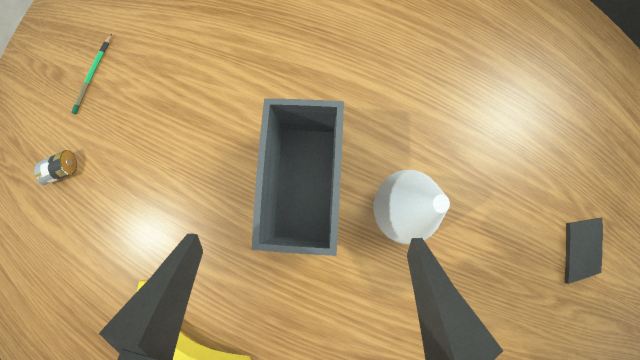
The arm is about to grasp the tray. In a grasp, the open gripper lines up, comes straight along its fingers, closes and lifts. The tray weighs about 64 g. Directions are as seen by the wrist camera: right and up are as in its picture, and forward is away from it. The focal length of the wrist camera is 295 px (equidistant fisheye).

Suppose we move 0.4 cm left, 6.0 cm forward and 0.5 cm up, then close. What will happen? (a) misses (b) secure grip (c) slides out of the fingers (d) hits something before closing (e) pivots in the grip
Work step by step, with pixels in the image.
Open fingertips: (228, 217) and (378, 220)
Their height above the table: 2.6 cm
Way in: clear.
The fingers overlap it by 3.7 cm from their tips.
Width at the pads: 4.8 cm
Once gripped, the pads press on it head-on.
Weight: about 64 g
Center of mass: (302, 180)
The pads can hold that.
Answer: b

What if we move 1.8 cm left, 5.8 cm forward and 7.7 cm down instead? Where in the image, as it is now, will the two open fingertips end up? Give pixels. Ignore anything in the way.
(217, 323) and (355, 330)

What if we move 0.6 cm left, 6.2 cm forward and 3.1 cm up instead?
(226, 180) and (375, 181)

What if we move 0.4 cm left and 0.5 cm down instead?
(194, 250) and (401, 256)

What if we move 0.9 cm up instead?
(199, 225) and (409, 228)

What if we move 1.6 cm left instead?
(173, 240) and (378, 247)

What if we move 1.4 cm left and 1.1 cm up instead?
(175, 219) and (381, 225)

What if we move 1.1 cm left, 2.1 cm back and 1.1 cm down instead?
(162, 271) and (396, 282)
